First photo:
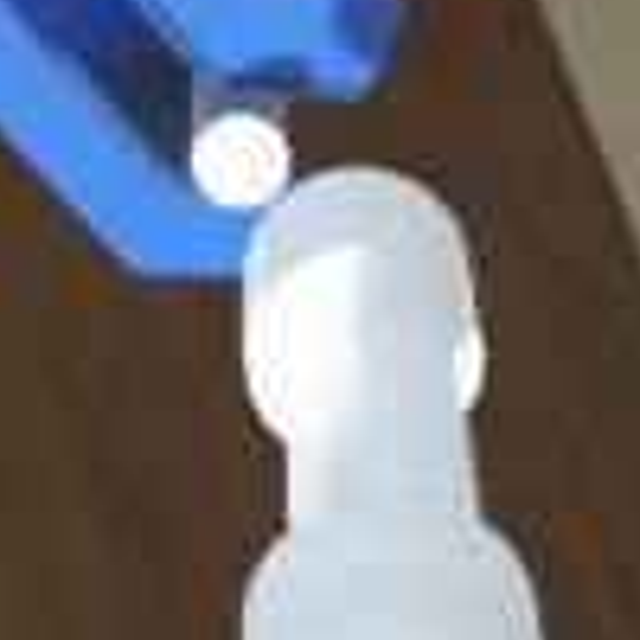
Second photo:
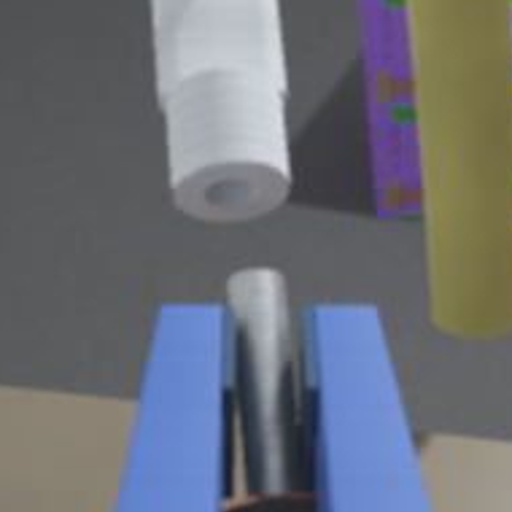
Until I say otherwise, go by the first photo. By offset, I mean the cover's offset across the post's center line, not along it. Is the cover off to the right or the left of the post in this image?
The right
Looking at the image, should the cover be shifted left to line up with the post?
Yes
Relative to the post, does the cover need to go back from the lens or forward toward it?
Forward toward the lens, 2 mm.
